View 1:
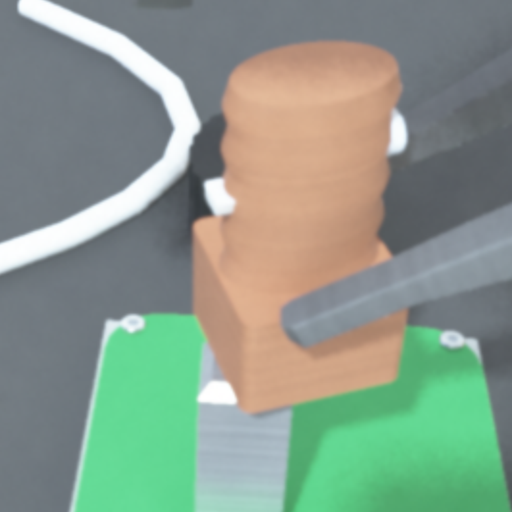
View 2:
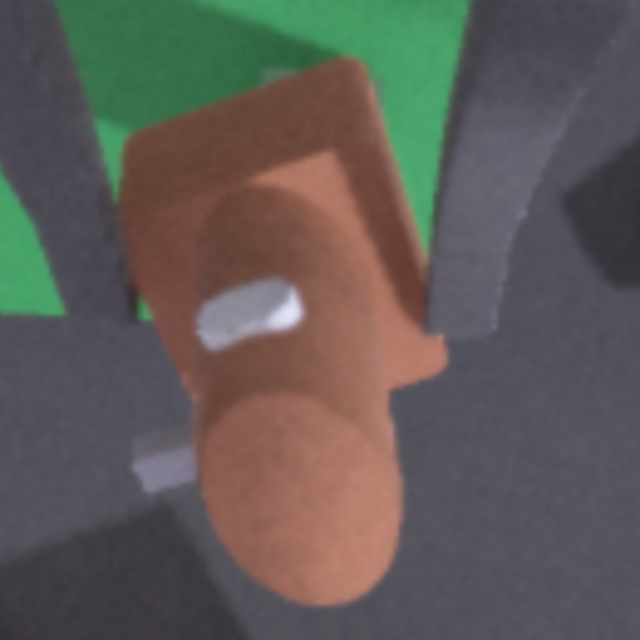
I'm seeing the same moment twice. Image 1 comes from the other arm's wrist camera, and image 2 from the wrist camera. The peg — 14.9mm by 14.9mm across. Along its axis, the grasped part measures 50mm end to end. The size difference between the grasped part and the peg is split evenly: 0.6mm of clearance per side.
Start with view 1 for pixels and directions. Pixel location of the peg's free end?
(246, 363)

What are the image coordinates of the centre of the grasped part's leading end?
(291, 342)

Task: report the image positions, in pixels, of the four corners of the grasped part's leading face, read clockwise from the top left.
(190, 307), (336, 276), (401, 380), (242, 416)

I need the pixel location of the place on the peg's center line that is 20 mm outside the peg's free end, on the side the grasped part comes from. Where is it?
(253, 262)

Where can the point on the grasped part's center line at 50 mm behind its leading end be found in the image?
(313, 75)

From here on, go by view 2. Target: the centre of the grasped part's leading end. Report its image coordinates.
(281, 210)

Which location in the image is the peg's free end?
(310, 262)

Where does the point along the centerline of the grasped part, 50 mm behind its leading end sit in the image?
(301, 503)

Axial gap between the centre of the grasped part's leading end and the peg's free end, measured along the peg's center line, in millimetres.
2.3 mm

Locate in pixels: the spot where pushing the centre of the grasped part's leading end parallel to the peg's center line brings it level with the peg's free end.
(282, 200)

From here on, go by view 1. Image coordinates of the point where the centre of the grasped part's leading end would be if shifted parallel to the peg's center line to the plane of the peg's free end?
(290, 353)

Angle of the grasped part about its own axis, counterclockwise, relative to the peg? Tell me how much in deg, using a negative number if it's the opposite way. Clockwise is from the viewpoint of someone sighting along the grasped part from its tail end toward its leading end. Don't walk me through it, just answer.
+21

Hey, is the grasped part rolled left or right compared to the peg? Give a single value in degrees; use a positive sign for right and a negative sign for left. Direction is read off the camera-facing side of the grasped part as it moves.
+21

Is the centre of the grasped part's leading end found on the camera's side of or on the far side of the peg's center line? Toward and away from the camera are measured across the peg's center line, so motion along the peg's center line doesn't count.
Far side

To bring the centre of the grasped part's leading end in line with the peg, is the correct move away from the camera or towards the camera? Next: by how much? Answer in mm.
Towards, 3.5 mm

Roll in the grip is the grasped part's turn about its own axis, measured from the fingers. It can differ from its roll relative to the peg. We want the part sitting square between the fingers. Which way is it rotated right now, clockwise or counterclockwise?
Right now it's rotated counterclockwise, by 19°.

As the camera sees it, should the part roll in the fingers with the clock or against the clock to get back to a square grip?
with the clock

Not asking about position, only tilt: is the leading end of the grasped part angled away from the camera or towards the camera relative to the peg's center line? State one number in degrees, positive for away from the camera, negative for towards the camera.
+5

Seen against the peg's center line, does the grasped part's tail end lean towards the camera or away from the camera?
Towards

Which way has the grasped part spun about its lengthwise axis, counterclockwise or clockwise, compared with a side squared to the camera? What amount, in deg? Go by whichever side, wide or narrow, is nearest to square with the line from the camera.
Counterclockwise, 24°

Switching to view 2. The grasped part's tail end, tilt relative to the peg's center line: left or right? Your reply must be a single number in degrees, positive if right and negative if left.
+5

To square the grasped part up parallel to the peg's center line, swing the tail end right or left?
Left
